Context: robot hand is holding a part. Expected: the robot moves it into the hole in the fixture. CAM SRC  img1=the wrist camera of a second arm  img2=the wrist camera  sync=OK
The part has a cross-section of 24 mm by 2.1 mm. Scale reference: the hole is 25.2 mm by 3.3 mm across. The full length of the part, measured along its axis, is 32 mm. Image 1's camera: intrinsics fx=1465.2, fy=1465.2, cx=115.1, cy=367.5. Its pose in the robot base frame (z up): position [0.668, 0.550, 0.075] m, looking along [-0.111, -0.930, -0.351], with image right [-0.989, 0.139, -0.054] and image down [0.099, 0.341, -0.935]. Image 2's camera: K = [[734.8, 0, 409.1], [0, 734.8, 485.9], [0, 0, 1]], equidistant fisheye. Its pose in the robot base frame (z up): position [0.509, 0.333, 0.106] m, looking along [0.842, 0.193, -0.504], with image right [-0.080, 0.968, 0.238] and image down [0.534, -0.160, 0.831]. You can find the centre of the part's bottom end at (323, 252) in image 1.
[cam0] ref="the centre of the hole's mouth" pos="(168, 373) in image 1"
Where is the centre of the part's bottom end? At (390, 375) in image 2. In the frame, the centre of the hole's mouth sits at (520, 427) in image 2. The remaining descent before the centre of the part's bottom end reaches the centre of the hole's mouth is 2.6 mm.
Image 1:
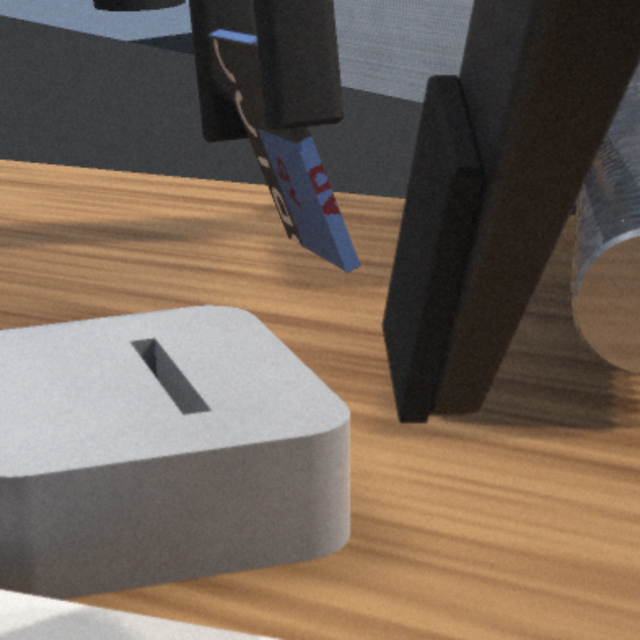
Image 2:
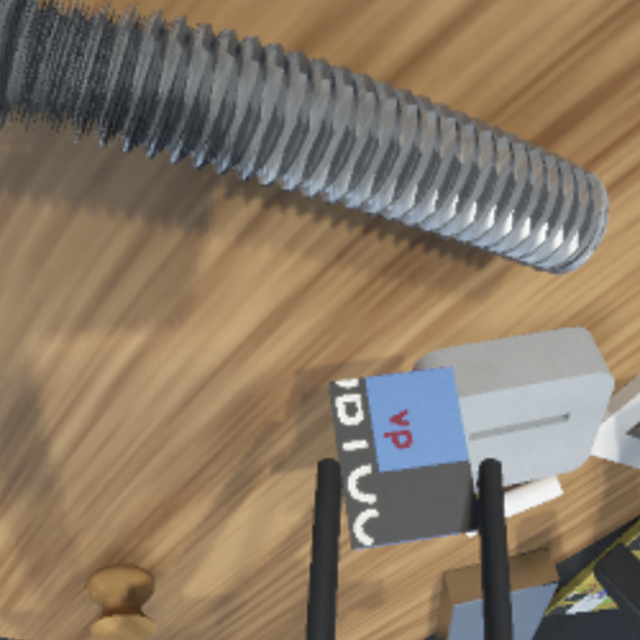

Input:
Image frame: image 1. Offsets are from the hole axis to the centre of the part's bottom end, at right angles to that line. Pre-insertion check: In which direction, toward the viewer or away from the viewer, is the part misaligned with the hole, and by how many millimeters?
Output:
Away from the viewer, 38.9 mm

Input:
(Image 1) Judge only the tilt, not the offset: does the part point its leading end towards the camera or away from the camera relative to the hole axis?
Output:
Away

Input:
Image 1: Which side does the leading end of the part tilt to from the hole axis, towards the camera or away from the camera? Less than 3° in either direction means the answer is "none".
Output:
none

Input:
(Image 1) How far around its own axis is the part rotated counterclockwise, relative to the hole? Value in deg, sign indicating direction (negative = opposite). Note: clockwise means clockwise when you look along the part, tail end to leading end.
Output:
0

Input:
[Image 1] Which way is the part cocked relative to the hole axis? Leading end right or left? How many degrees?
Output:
Right, 20°

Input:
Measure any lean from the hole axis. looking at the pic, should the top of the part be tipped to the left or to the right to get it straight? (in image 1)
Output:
right
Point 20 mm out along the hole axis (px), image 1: (160, 205)
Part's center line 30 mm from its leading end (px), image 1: (244, 51)
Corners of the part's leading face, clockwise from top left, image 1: (289, 239), (301, 233), (361, 266), (347, 273)
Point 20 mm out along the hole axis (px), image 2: (548, 498)
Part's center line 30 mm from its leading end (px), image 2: (415, 529)
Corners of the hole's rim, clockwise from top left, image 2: (469, 433), (570, 413), (568, 421), (468, 441)
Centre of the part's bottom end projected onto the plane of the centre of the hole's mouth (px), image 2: (387, 365)
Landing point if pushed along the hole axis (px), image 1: (323, 270)
